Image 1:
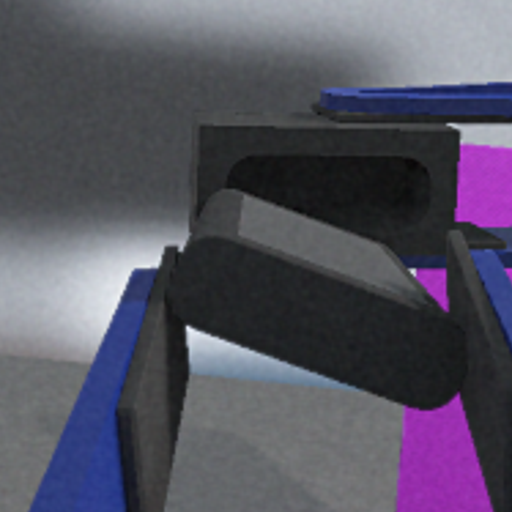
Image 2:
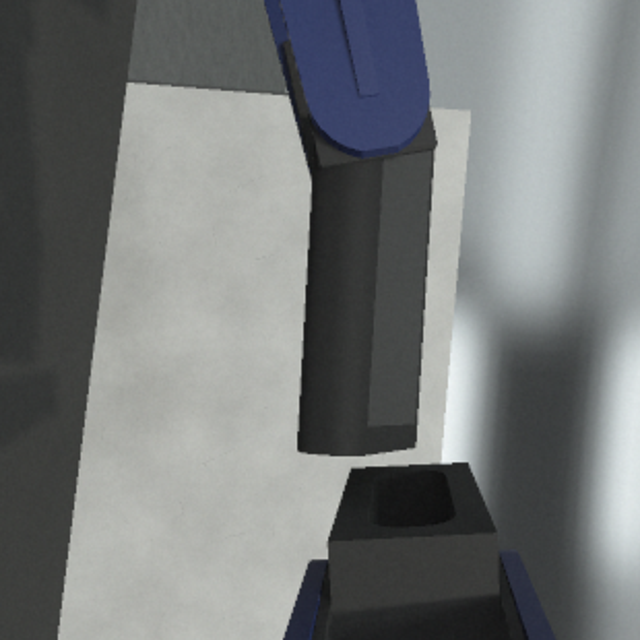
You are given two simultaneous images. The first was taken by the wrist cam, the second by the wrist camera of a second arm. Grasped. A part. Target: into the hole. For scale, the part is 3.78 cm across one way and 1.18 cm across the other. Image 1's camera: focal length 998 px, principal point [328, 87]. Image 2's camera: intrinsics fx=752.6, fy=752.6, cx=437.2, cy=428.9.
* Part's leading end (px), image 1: [298, 246]
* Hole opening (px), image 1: [330, 192]
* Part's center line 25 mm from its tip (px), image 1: [305, 269]
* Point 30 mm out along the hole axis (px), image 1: [364, 229]
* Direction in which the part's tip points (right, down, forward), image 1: [-0.07, 0.01, 1.00]
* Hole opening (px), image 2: [410, 494]
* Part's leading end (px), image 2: [362, 449]
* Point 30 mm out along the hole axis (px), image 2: [403, 326]
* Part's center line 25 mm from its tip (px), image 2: [370, 315]
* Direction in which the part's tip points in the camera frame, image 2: [-0.06, 1.00, 0.04]
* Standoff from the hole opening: 7.3 mm
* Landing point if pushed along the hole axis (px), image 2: [364, 487]
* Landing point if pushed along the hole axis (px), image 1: [292, 237]

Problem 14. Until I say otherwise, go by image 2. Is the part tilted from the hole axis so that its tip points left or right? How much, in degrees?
6° left

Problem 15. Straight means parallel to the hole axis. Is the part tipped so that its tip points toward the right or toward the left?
Its tip points toward the left.

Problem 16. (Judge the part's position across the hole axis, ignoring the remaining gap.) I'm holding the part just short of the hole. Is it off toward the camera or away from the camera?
It's off away from the camera.

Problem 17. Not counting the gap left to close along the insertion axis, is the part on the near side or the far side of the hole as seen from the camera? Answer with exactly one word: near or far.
far

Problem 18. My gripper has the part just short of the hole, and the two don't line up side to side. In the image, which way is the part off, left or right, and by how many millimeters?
Left, 8.5 mm

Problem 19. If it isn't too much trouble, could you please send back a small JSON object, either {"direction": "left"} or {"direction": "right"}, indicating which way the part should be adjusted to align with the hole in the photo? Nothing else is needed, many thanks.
{"direction": "right"}

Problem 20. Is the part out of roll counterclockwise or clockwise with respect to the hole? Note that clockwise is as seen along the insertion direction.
Clockwise

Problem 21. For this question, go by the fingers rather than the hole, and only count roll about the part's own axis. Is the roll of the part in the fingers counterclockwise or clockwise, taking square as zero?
Clockwise

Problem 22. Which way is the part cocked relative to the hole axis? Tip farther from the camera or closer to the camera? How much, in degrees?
7° closer

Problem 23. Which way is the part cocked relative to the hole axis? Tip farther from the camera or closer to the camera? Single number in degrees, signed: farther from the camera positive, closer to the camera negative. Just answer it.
-7

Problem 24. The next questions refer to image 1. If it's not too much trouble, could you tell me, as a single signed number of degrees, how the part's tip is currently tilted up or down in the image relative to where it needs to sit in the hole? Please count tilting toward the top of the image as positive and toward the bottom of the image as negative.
-6°

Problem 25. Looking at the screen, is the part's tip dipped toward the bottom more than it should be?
Yes
